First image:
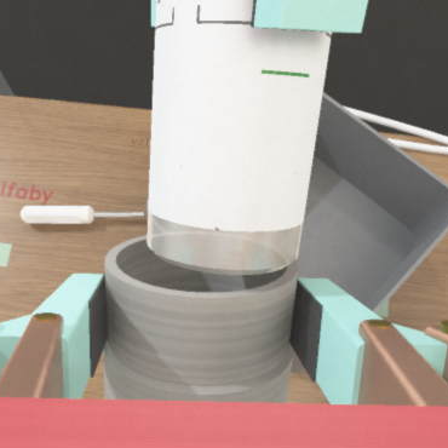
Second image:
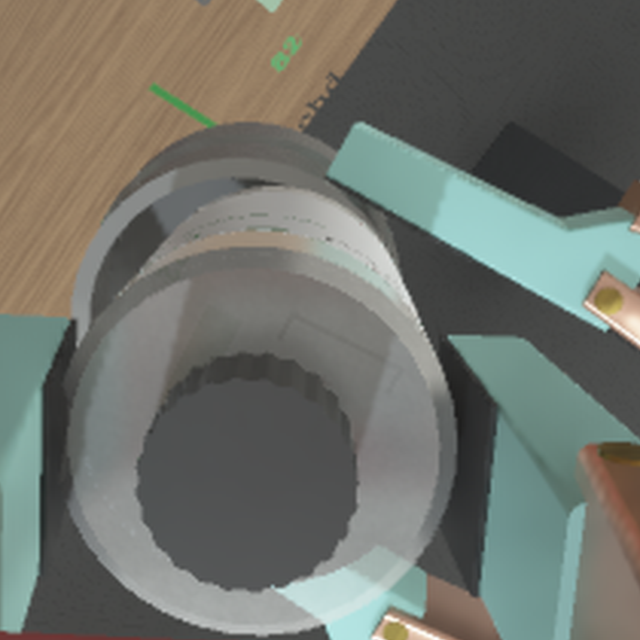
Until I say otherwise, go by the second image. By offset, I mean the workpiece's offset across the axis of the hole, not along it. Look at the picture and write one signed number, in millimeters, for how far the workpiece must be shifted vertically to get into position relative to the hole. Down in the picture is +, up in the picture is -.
+3.1 mm

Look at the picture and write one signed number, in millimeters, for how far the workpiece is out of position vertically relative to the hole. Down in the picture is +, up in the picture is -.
-3.1 mm

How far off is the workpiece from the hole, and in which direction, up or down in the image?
3.1 mm up

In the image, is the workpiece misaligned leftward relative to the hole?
No

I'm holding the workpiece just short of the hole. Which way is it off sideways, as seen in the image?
Right.

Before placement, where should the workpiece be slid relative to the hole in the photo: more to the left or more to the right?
It should be slid more to the left.

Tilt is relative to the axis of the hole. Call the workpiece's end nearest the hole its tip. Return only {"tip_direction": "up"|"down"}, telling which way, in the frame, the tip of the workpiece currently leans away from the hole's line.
{"tip_direction": "down"}

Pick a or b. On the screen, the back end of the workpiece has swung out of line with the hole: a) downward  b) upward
b
